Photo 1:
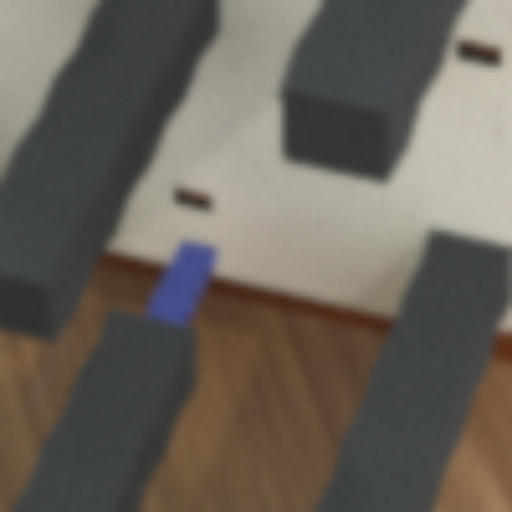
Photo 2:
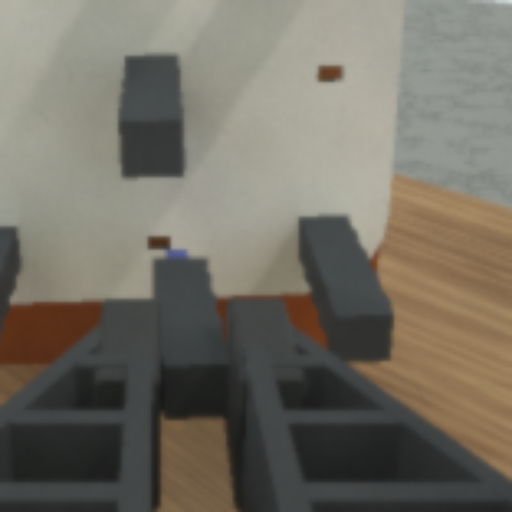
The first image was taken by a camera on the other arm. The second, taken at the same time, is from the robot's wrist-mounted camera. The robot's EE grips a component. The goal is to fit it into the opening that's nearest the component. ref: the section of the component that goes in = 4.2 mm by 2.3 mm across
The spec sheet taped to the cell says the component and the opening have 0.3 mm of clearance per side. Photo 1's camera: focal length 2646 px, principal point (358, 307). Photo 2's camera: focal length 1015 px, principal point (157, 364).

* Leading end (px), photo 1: (199, 250)
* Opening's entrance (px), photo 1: (193, 199)
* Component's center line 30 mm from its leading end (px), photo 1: (107, 446)
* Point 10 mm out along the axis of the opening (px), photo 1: (161, 262)
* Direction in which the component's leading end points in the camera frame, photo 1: [0.28, -0.69, 0.67]
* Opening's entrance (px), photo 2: (158, 242)
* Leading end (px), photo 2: (176, 255)
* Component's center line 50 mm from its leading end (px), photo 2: (191, 361)
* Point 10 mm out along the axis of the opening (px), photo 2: (159, 262)
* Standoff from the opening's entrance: 7.0 mm
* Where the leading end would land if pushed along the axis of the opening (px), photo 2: (175, 242)
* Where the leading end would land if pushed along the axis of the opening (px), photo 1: (221, 206)

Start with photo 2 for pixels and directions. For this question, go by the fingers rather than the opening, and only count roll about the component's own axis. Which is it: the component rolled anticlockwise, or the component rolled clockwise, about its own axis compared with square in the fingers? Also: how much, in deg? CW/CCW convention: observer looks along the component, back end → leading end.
Hard to tell from this view: probably between 35 deg clockwise and 5 deg anticlockwise. A closer look or another angle would help.

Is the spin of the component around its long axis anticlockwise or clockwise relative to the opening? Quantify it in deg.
Hard to tell from this view: probably between 27 deg clockwise and 13 deg anticlockwise. I'd look again from closer, or from another side.

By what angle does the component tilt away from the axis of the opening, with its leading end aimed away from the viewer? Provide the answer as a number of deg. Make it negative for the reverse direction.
4

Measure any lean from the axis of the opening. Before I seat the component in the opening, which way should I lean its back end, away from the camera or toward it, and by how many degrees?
Away from the camera, by 4 degrees.

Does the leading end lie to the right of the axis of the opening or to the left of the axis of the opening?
Right

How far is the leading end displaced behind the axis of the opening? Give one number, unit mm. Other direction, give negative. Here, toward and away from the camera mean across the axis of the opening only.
0.0

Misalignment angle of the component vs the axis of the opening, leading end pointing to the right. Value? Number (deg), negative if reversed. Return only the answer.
-2

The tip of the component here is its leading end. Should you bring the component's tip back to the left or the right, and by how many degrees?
The right, 2°

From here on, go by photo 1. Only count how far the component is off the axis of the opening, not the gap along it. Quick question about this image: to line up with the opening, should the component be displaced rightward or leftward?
It should be displaced leftward.

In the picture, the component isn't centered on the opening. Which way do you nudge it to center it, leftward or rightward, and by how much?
Leftward, 3.1 mm
